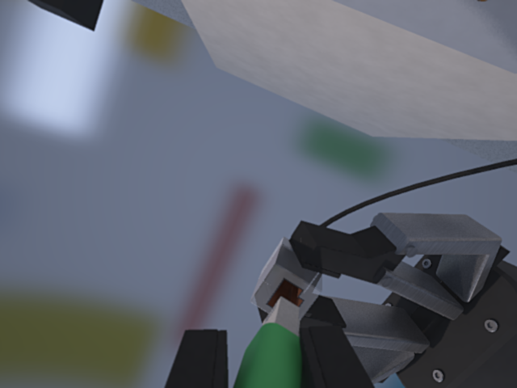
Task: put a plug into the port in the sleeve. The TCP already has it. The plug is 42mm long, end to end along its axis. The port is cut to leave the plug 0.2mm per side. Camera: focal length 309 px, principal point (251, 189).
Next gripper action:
It's lined up and straight, so slide it straight in.
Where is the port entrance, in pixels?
(284, 297)
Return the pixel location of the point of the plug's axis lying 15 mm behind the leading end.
(273, 349)
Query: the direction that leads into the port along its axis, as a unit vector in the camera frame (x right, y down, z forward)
[0.23, -0.25, 0.94]
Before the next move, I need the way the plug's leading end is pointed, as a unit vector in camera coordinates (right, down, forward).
[0.23, -0.25, 0.94]
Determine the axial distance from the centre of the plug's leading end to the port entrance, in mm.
9.6 mm
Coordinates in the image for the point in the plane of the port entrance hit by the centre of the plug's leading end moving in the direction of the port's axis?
(284, 297)
